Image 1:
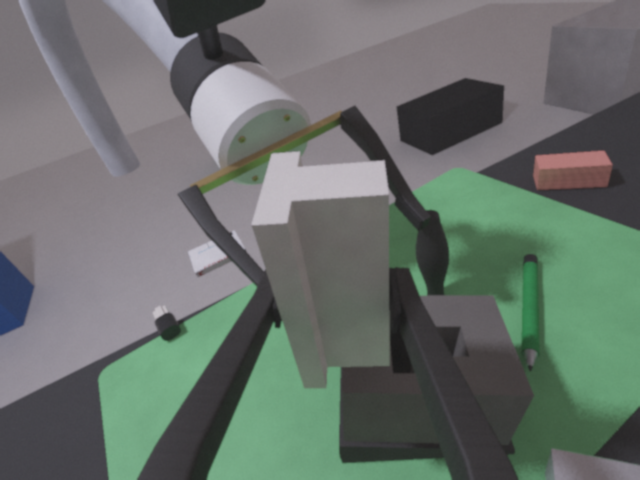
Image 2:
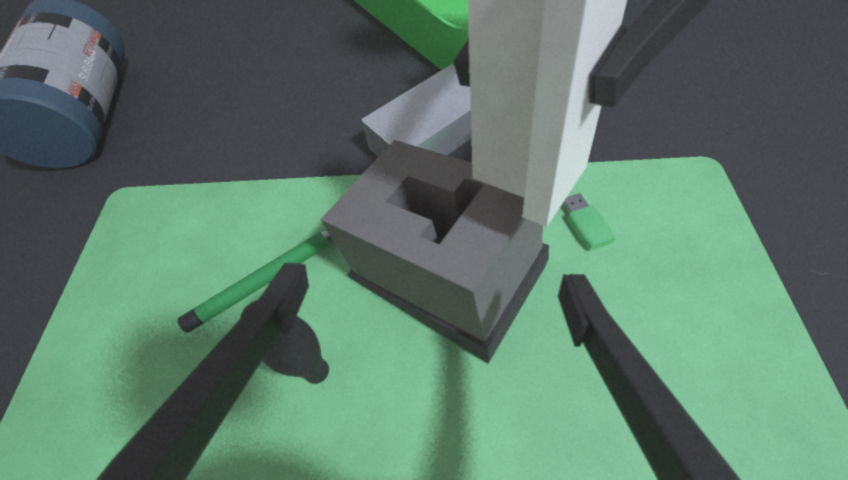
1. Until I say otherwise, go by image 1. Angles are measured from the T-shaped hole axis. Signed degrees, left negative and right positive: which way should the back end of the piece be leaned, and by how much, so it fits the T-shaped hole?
+2.8°
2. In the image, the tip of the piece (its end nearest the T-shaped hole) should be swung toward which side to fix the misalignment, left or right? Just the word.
left
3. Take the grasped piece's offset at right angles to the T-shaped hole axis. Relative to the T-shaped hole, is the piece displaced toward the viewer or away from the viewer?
Toward the viewer
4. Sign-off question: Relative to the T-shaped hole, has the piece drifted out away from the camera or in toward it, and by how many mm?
In toward the camera, 22 mm
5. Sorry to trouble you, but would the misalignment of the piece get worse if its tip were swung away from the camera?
Yes
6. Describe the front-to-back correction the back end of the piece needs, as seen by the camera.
Leaning away from the camera
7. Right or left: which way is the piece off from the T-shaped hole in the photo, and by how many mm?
Left, 38 mm
